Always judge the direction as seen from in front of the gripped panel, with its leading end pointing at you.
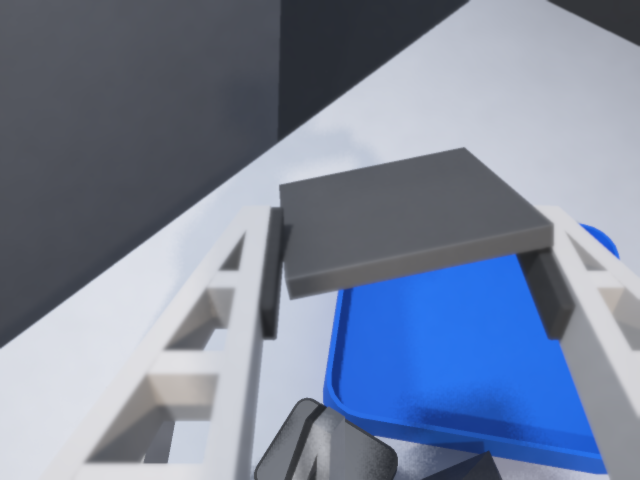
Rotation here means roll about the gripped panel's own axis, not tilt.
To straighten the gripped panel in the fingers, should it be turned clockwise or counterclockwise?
counterclockwise

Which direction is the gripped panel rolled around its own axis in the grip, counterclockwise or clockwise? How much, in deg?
clockwise, 10 degrees
